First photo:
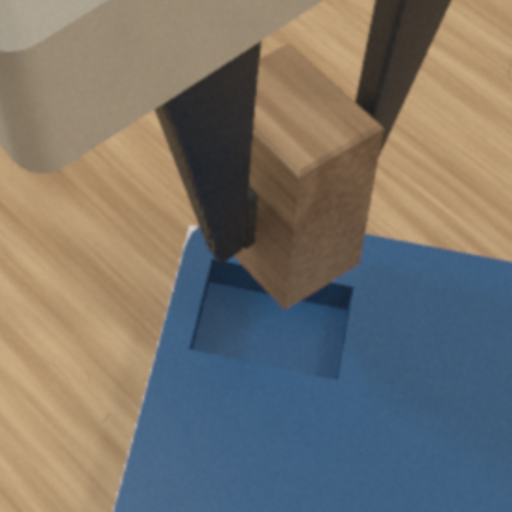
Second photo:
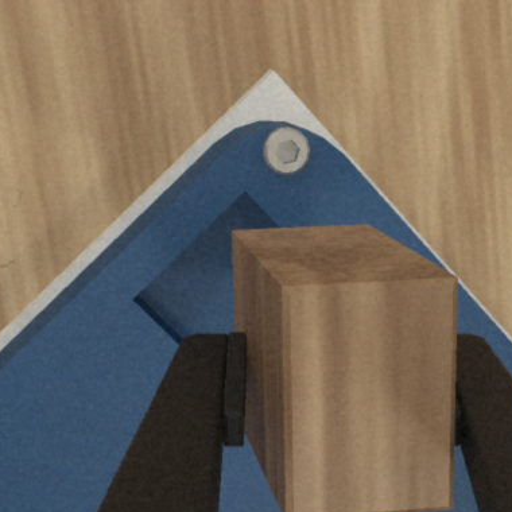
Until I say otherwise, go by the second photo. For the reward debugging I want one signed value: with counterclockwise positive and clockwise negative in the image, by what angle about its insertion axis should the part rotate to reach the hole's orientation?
42°
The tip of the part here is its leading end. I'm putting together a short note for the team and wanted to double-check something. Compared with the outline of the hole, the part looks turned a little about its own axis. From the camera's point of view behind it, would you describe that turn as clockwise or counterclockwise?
Clockwise
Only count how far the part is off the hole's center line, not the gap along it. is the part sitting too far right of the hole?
yes
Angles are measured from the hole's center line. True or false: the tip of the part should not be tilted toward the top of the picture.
False
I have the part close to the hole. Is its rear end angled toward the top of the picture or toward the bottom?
Top
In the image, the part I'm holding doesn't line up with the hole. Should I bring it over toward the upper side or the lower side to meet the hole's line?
lower
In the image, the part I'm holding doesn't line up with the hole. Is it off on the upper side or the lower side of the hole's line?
upper
